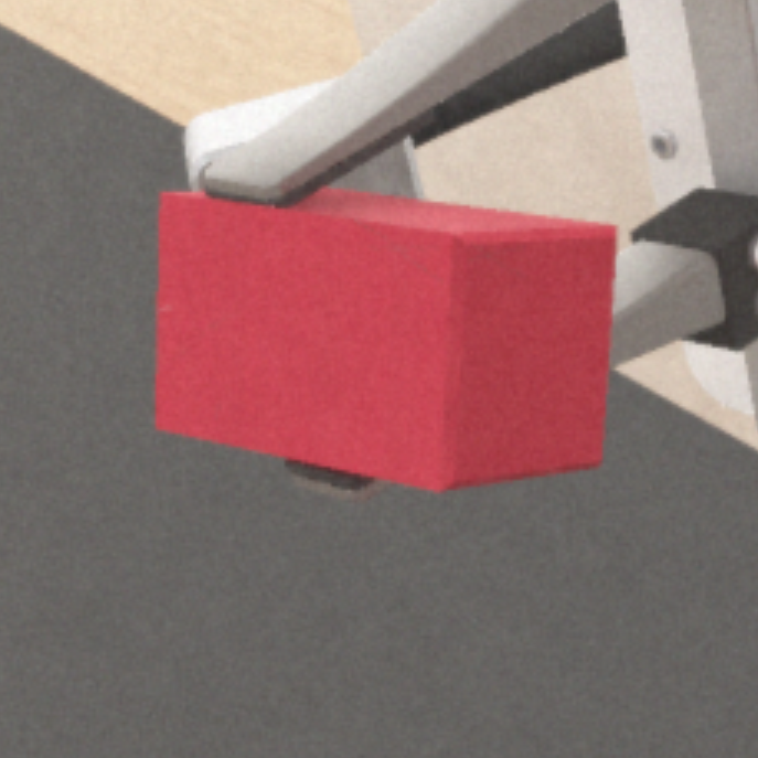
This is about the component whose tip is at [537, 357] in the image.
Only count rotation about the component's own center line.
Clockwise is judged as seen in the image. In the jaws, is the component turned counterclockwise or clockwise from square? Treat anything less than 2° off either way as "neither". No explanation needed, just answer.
Clockwise
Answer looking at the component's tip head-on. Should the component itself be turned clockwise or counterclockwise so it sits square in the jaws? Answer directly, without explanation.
Counterclockwise
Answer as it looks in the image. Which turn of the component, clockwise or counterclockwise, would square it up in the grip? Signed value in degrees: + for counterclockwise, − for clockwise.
24
